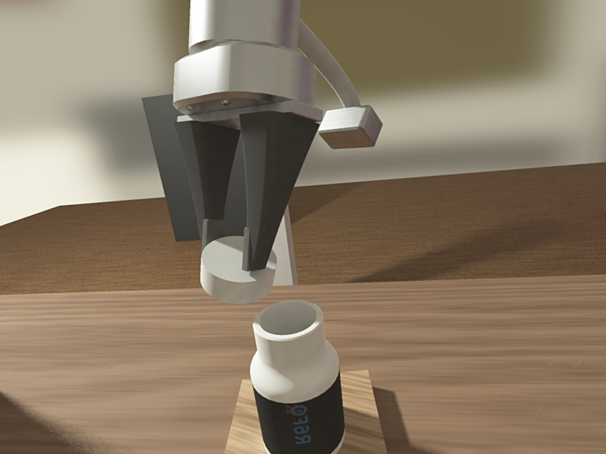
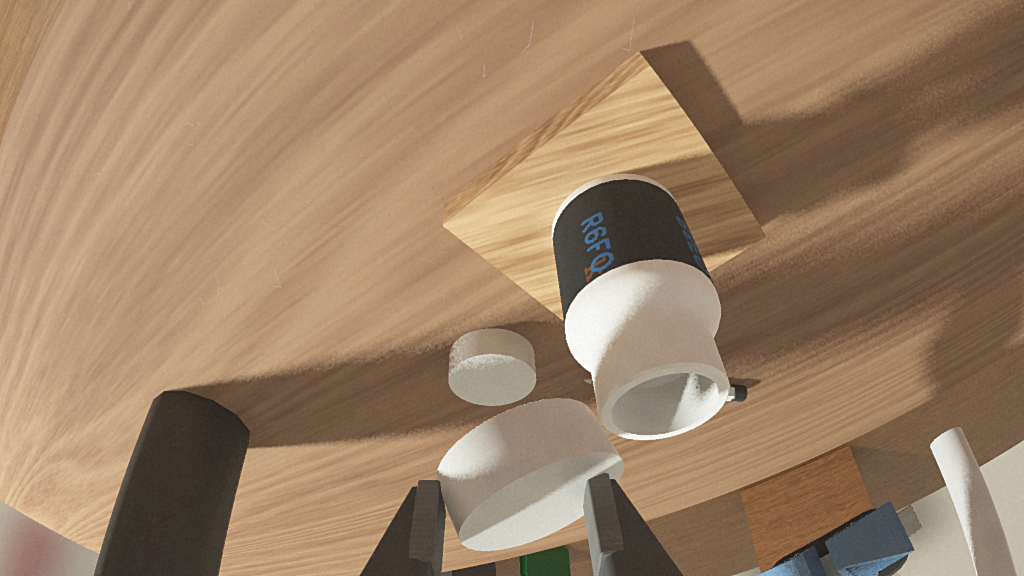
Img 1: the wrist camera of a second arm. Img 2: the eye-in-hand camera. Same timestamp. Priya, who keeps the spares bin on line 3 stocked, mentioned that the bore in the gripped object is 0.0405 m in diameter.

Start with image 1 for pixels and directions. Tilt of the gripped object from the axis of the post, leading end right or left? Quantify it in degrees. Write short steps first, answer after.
Leading end at (237, 278)
10 mm back along its center line: (239, 266)
If it were straight, that would be at (235, 264)
The difference has a component of 3.9 px right
At about 1.65 px/mm, that's 3.9 / 1.65 = 2.4 mm
Its rear end leans asin(2.4 / 10) = 14° that way, so its leading end points left
Answer: Left, 14°

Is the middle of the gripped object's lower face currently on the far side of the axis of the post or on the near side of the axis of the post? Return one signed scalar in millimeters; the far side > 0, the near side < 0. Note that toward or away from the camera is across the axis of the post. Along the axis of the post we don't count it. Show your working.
Image 1: leading end at (237, 278), post at (288, 317)
Image 2: leading end at (517, 453), post at (665, 406)
Let g be the gap along the axis, d the offset away from image 1's camera, and s the offset to the right in image 1
s ≈ -25.3 mm
In image 1 it looks 28.3 mm out along the axis: 0.84 g + 0.54 d + 0.04 s = 28.3
In image 2 it looks 2.9 mm out along the axis: 0.86 g - 0.43 d - 0.28 s = 2.9
Solving: g = 12.5 mm, d = 34.8 mm
Answer: 34.8

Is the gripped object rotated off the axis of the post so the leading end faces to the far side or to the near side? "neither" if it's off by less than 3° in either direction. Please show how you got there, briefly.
Leading end at (237, 278)
10 mm back along its center line: (239, 266)
If it were straight, that would be at (235, 264)
The difference has a component of 1.8 px to the near side
At about 0.64 px/mm, that's 1.8 / 0.64 = 2.8 mm
Its rear end leans asin(2.8 / 10) = 16° that way, so its leading end points to the far side
Answer: Far side

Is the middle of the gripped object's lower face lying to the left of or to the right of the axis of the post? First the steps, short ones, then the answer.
Leading end at (237, 278), post at (288, 317)
Gap along the axis ≈ 12.5 mm
Pushed straight on, it lands at (241, 296)
Its miss has a component of 42.7 px left
Scale that way ≈ 1.69 px/mm
Offset = 42.7 / 1.69 = 25.3 mm
Answer: Left

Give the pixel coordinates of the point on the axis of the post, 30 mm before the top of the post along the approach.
(281, 268)

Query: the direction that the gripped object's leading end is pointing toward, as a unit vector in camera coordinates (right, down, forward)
[-0.18, 0.84, 0.52]

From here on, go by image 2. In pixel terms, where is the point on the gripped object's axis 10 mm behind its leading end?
(533, 484)

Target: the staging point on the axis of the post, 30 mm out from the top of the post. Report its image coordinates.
(687, 501)

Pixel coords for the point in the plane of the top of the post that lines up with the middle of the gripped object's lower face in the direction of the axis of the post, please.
(515, 414)
